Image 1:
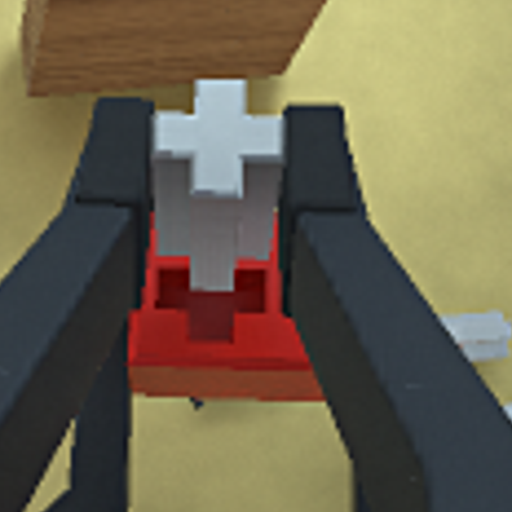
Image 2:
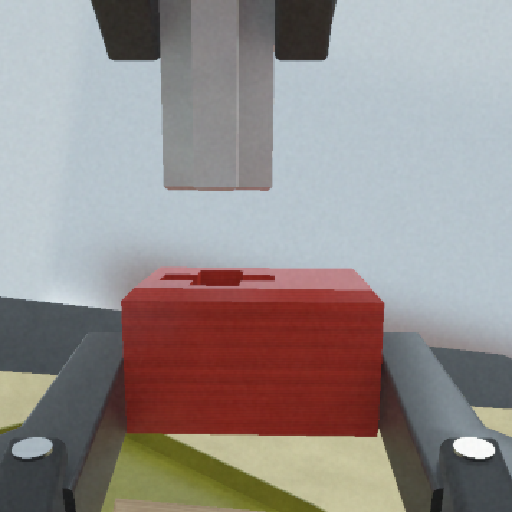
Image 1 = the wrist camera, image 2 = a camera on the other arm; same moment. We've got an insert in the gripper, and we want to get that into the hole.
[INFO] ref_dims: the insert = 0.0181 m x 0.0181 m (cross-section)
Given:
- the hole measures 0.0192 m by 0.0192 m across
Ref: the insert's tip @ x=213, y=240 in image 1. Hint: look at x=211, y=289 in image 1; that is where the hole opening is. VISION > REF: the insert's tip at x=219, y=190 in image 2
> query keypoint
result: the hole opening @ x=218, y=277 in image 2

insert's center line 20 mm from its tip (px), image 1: x=216, y=191
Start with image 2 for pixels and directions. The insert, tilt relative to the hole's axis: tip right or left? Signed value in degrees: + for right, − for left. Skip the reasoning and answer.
0
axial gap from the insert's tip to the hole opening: 1.4 cm
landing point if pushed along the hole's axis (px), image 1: x=212, y=269
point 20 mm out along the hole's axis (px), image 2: x=217, y=155
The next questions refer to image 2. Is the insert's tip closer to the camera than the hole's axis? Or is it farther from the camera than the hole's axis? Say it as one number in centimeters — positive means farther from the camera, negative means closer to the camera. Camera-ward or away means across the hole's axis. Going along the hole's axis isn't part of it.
0.4
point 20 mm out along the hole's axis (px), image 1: x=213, y=249
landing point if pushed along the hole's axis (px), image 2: x=219, y=274
